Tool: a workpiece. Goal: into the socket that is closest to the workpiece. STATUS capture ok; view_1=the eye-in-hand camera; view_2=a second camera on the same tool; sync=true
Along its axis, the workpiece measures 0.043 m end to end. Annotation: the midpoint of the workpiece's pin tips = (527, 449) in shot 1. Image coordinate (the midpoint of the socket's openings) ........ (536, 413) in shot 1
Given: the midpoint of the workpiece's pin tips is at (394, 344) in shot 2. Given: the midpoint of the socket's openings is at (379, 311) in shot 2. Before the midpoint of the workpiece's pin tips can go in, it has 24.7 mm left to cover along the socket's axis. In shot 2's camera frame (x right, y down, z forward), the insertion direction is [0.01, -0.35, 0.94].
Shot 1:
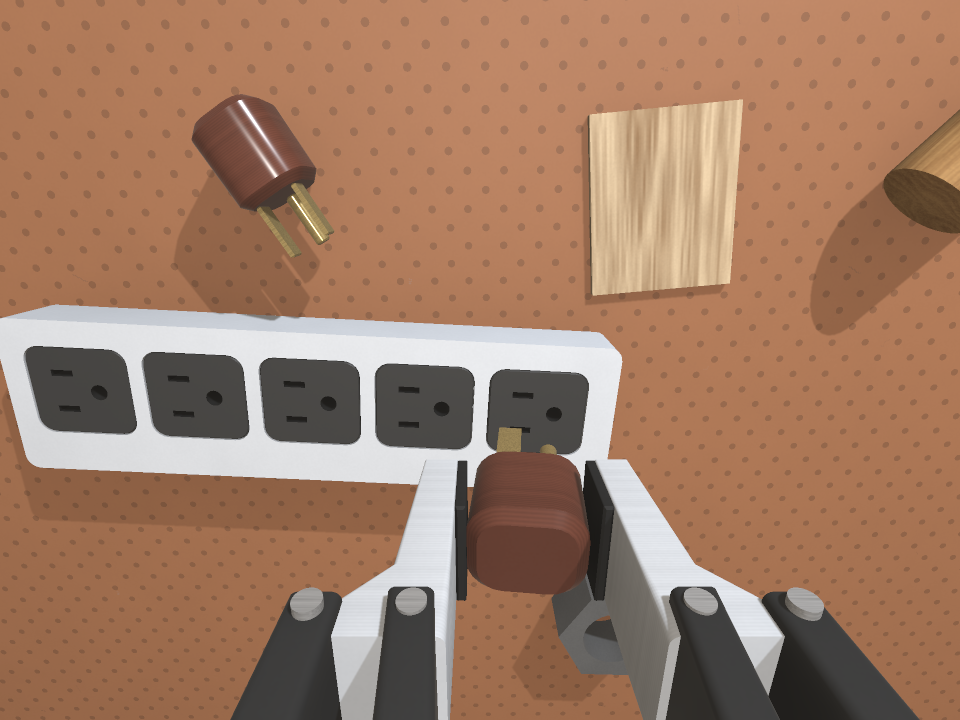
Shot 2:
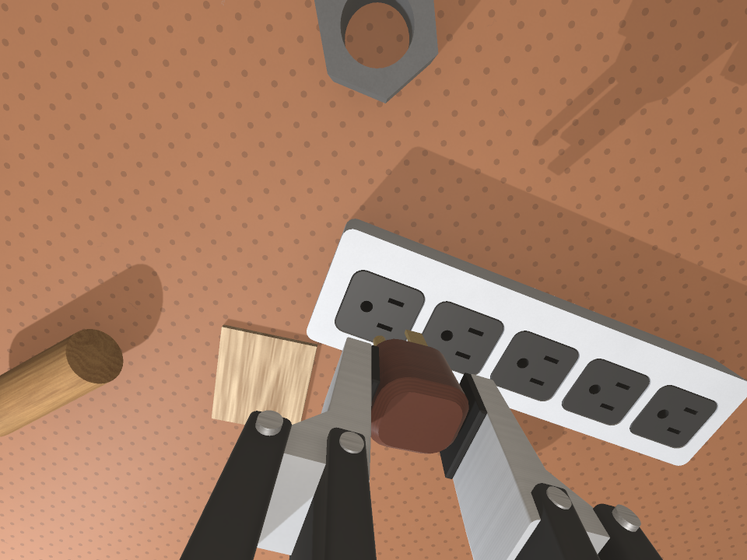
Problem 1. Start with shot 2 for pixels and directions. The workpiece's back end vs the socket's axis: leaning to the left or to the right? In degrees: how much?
right, 7 degrees
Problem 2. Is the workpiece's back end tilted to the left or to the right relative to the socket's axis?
right
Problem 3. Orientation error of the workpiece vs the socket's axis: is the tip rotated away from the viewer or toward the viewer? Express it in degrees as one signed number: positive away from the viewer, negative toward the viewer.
1
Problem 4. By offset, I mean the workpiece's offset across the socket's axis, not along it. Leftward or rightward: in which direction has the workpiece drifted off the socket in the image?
Rightward
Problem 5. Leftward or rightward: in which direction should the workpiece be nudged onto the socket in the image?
Leftward
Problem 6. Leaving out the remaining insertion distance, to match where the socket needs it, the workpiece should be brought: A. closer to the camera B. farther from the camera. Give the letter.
A
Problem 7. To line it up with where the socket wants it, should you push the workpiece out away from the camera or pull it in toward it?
Pull in
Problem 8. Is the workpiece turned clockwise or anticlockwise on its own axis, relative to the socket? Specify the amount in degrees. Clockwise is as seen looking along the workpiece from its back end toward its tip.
anticlockwise, 3 degrees
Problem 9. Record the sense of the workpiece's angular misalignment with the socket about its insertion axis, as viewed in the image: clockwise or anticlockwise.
anticlockwise
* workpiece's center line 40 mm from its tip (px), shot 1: (526, 550)
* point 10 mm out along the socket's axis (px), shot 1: (540, 426)
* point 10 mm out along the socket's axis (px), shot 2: (379, 321)
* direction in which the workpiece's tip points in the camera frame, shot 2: [-0.11, -0.33, 0.94]
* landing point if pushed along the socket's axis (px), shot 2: (391, 314)
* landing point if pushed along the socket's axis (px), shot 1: (520, 413)
